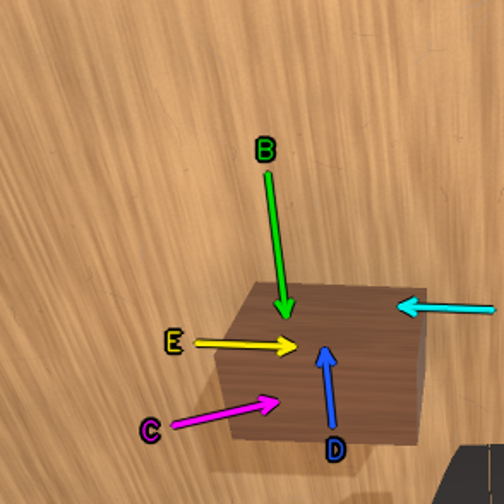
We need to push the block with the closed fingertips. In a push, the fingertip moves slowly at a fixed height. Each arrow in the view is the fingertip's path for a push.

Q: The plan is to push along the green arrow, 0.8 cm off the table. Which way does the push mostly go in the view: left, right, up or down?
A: down

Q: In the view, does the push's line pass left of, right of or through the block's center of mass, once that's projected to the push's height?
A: Left of it

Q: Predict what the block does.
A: It slides, and turns counterclockwise by about 20° (seen from above).
